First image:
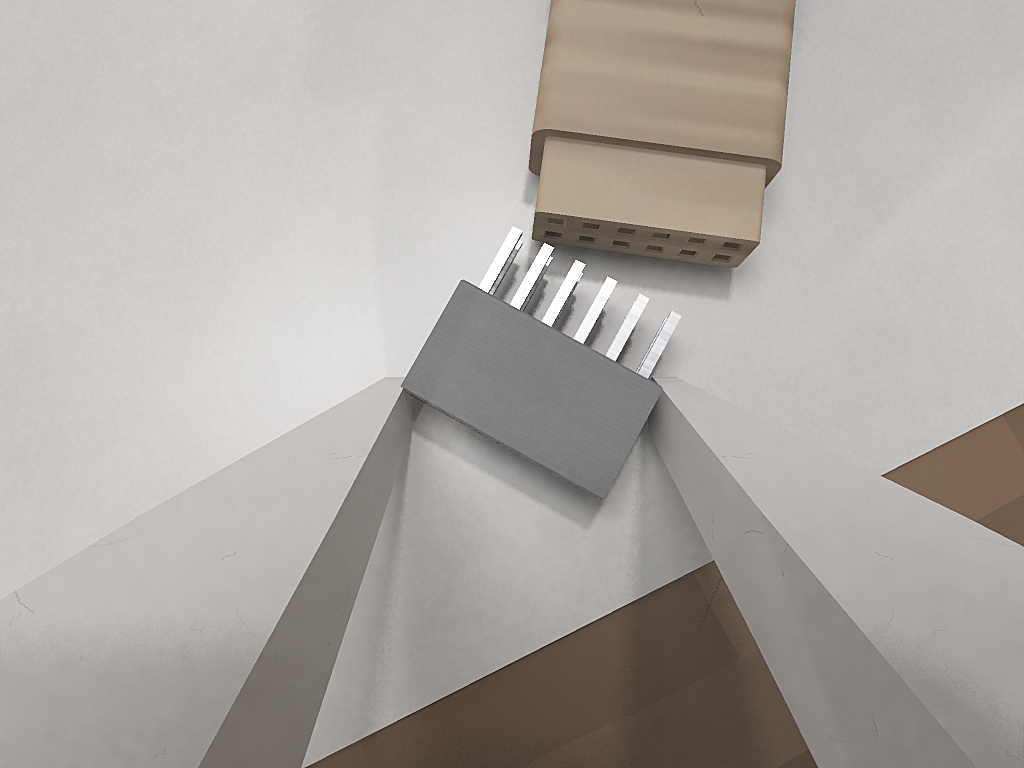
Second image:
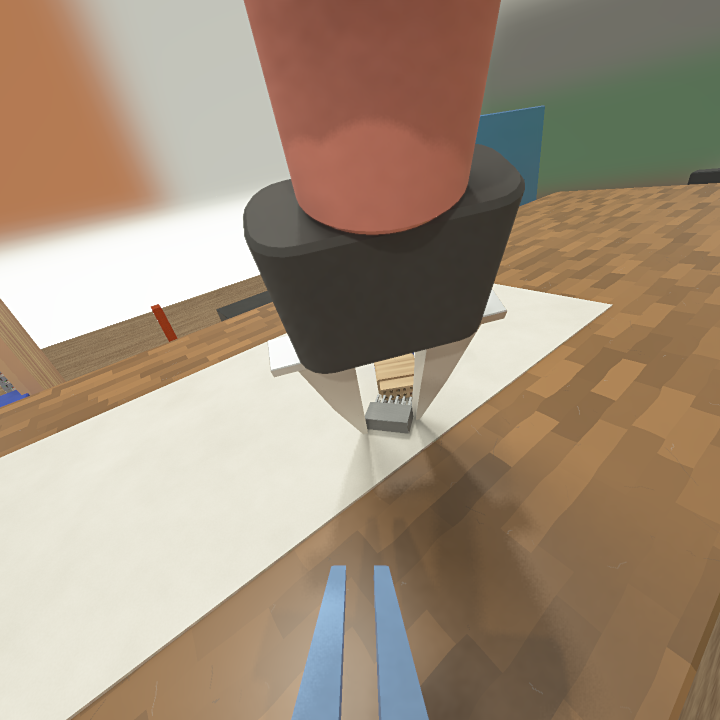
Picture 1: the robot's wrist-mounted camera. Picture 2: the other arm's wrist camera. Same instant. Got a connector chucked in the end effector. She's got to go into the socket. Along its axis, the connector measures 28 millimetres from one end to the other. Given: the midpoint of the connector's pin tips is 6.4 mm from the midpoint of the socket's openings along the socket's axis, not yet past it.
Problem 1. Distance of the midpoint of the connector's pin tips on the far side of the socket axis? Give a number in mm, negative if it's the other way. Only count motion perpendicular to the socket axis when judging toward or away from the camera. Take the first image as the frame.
-0.9
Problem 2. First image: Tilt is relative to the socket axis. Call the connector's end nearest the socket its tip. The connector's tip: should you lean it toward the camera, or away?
away
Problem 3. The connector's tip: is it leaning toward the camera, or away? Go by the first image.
toward
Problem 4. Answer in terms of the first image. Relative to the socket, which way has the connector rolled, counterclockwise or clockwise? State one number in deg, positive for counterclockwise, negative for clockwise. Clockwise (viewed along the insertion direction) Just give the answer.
1
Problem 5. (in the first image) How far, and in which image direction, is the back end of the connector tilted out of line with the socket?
21° to the left
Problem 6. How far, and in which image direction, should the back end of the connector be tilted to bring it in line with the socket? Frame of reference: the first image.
21° to the right
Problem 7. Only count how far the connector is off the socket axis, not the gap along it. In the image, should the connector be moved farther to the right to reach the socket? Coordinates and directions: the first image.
Yes
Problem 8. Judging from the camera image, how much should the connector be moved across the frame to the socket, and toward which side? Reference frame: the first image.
6.0 mm toward the right
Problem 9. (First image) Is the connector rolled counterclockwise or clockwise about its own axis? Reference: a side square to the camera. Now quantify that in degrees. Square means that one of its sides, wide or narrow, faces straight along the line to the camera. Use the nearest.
counterclockwise, 2 degrees
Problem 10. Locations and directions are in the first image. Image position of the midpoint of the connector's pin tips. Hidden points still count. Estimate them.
[594, 276]
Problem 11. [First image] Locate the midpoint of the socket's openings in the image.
[640, 240]
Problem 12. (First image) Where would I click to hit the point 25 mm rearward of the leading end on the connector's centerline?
[511, 427]
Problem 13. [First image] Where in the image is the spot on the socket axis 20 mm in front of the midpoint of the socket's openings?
[625, 373]
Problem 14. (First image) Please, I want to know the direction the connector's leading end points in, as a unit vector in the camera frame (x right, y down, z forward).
[0.49, -0.87, 0.08]
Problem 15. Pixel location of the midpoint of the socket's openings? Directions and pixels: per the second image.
[401, 392]
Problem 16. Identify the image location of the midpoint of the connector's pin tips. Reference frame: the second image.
[395, 398]
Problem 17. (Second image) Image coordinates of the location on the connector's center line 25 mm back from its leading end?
[387, 423]
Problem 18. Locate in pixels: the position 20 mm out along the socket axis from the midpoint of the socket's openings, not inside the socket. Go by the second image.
[405, 409]
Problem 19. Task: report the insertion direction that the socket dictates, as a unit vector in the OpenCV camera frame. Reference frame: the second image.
[-0.04, -0.51, 0.86]
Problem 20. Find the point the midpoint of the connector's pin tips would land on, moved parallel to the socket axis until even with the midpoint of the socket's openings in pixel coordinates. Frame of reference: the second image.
[393, 393]
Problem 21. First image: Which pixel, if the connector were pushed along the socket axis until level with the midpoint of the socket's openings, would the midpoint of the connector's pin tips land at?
[599, 234]
